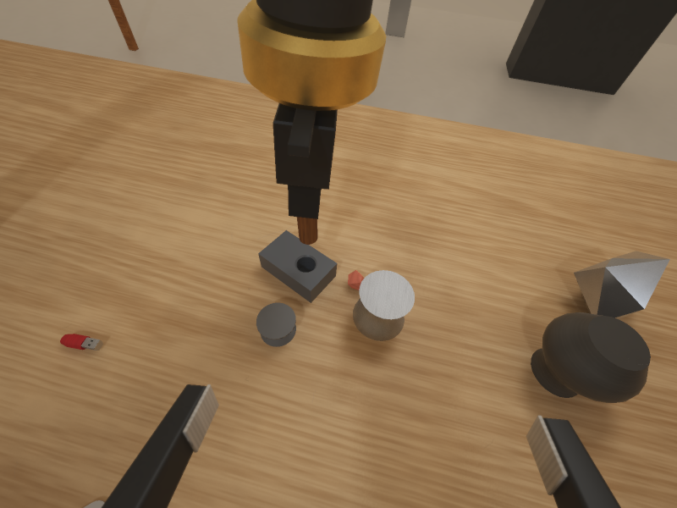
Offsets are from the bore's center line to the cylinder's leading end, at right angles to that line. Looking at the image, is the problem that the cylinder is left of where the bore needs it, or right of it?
It's right of it.
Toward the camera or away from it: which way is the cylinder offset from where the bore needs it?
Toward
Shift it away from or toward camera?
Away
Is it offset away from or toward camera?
Toward
